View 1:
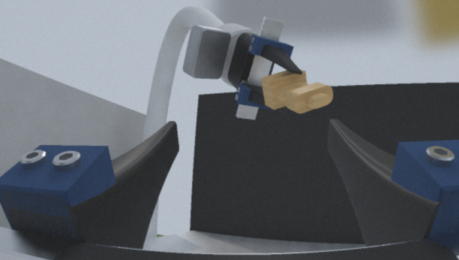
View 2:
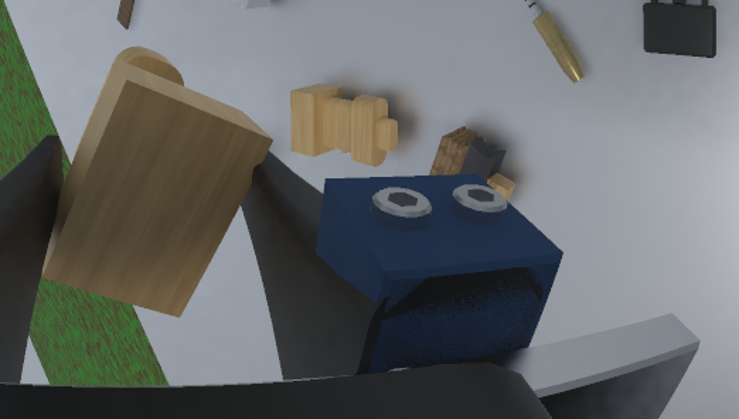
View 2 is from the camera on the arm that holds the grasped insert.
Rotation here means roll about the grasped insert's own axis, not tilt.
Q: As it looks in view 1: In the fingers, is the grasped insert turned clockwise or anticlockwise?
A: Anticlockwise
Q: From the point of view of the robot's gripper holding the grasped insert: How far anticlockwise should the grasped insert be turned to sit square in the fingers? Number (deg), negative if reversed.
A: 25
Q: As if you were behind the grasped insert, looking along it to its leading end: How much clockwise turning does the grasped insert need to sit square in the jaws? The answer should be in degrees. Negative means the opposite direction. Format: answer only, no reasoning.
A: -25
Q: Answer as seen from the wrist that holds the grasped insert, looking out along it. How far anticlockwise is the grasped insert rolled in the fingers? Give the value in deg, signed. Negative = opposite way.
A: -25
